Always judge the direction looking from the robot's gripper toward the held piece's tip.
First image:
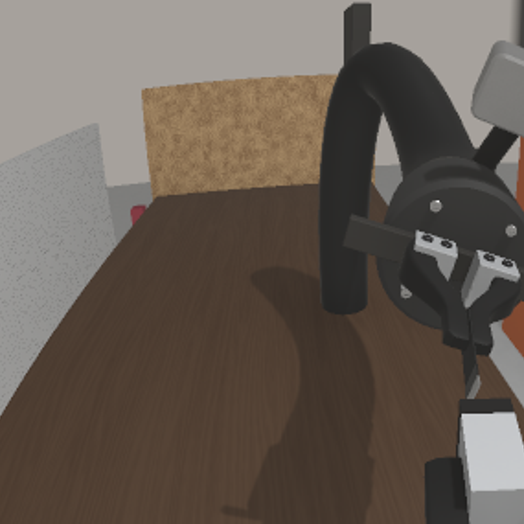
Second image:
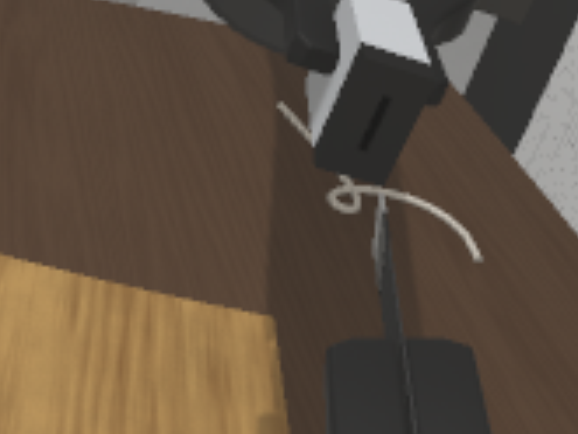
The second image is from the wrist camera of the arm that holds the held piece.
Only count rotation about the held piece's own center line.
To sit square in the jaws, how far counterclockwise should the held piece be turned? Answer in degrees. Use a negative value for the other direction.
0

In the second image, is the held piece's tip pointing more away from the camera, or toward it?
away
